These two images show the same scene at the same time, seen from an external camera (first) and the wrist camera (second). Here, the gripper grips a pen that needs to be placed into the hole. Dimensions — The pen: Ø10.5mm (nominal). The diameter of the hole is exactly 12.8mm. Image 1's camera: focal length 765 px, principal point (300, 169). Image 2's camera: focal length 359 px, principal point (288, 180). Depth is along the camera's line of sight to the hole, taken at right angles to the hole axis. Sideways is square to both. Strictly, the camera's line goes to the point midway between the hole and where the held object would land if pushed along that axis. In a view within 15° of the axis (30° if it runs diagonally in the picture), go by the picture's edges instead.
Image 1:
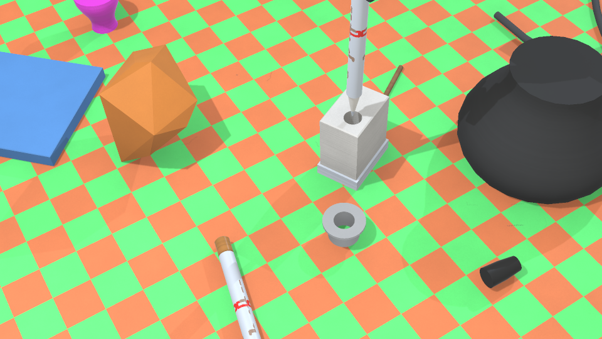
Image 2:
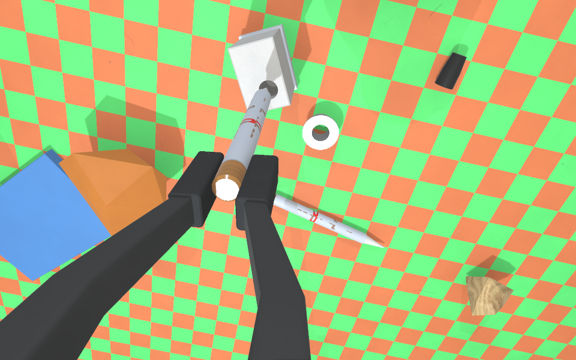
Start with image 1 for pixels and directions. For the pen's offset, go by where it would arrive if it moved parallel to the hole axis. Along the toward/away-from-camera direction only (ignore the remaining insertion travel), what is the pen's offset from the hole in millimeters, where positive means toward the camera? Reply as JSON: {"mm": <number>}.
{"mm": -1.8}

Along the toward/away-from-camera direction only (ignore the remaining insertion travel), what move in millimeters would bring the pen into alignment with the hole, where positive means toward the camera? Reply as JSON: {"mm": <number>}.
{"mm": 1.8}
